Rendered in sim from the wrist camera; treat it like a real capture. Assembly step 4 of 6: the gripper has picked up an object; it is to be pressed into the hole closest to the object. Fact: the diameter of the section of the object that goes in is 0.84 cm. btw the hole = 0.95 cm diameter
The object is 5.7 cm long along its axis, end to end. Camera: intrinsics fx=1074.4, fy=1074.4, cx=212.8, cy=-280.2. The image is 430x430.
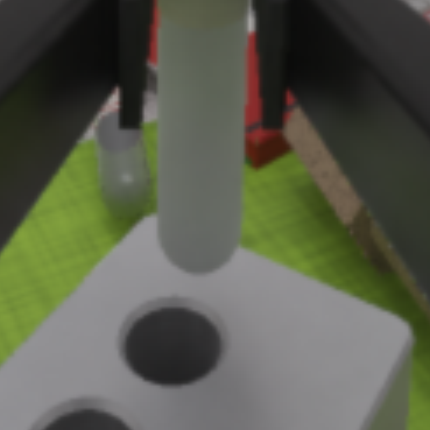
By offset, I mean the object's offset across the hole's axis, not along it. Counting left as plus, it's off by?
-2.4 mm

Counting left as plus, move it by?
2.4 mm

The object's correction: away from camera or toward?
Toward the camera.
